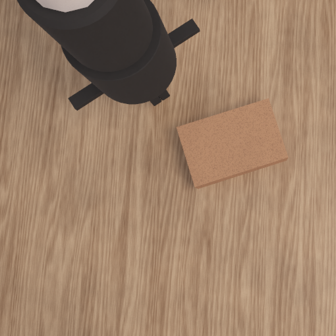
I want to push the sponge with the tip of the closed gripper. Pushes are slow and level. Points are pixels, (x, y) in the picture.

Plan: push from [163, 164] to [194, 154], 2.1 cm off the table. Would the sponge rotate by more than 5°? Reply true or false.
false
